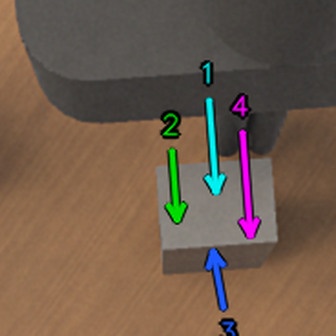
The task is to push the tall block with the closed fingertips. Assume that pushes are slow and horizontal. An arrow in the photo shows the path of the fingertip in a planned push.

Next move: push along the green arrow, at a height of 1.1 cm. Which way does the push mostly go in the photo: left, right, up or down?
down

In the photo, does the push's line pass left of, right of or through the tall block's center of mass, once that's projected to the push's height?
Left of it

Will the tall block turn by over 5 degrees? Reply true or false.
true
